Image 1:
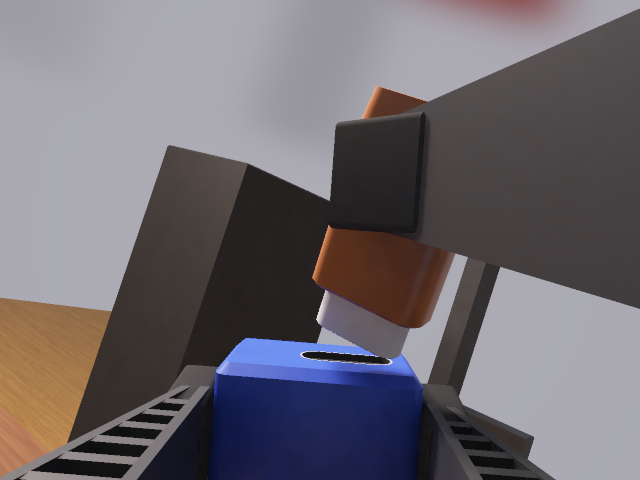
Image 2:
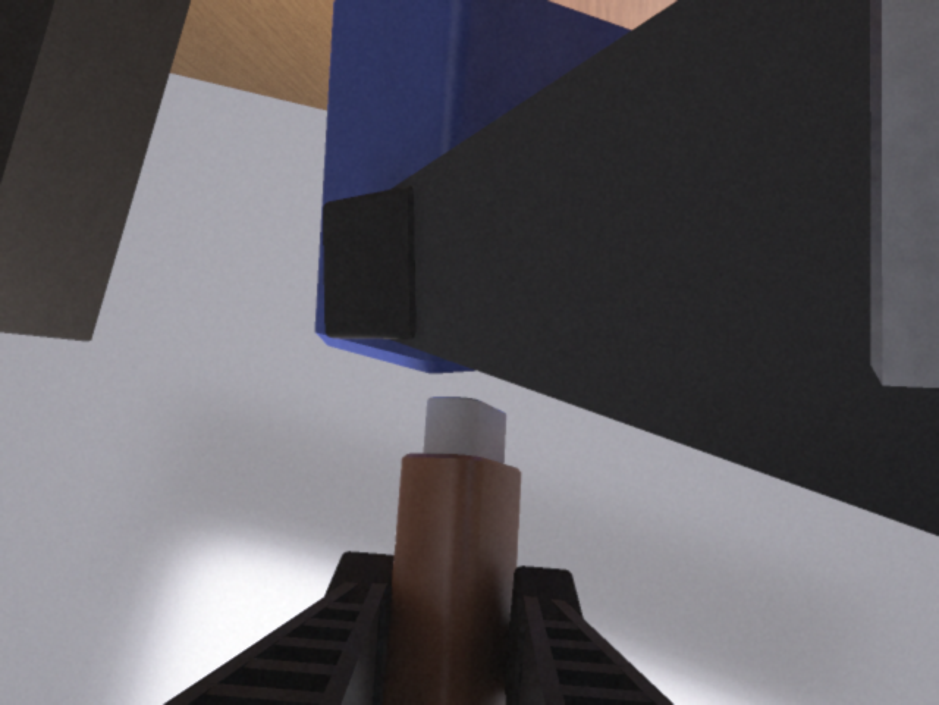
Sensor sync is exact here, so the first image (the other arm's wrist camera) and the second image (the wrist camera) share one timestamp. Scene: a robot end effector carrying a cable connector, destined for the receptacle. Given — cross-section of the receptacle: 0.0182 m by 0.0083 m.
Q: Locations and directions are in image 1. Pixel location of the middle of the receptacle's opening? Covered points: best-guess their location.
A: [346, 358]
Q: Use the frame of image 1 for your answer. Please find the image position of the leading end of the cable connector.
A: [357, 336]
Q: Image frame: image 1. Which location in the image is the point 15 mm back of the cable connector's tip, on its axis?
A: [381, 266]
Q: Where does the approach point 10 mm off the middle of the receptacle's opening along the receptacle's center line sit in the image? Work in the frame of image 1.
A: [349, 309]
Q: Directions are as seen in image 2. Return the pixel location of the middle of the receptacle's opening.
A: [444, 356]
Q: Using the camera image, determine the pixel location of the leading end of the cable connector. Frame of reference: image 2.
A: [468, 406]
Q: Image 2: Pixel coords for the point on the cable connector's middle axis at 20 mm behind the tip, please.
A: [459, 549]
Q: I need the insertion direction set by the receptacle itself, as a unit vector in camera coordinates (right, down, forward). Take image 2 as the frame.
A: [0.08, -0.99, -0.13]
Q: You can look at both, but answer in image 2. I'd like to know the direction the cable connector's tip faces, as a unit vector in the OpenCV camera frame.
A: [0.06, -0.97, 0.22]
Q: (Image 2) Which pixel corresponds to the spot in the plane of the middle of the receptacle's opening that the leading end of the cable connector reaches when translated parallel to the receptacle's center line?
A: [471, 365]
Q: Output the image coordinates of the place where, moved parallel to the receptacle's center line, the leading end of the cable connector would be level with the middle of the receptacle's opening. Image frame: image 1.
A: [355, 367]
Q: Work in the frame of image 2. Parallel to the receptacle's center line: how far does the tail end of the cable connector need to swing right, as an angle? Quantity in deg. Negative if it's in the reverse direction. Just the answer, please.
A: -0.7
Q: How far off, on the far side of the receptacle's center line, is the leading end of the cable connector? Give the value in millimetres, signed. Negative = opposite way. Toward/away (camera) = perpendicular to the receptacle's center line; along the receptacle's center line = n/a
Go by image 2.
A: -7
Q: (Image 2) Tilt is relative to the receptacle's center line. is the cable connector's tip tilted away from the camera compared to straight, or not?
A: yes
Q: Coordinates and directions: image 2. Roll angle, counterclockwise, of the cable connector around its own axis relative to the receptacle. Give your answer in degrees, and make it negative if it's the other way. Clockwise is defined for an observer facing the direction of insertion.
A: -25.7
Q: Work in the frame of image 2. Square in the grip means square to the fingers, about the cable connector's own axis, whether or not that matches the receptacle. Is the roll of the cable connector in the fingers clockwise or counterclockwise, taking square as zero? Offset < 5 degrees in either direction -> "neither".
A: Counterclockwise
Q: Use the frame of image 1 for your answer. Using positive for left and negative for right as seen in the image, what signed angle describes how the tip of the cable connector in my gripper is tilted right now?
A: 13.4°
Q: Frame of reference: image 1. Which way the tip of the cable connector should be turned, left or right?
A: It should be turned to the right.
